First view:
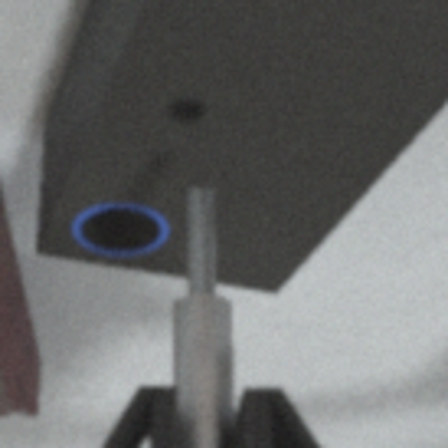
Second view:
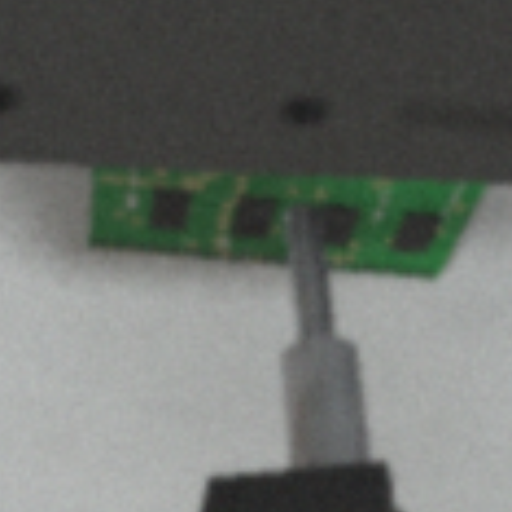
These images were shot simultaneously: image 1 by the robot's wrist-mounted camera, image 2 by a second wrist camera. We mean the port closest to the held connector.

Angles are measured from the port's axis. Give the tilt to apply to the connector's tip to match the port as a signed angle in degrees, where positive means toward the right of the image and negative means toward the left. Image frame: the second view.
+5°
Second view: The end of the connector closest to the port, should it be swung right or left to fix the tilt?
It should be swung right.
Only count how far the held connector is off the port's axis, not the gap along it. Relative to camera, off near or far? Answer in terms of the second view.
Near
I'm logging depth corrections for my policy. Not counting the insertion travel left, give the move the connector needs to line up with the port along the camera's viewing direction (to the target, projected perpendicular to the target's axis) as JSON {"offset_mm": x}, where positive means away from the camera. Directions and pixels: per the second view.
{"offset_mm": 2}
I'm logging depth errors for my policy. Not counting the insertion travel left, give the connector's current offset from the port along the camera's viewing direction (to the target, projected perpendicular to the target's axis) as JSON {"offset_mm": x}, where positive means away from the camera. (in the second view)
{"offset_mm": -2}
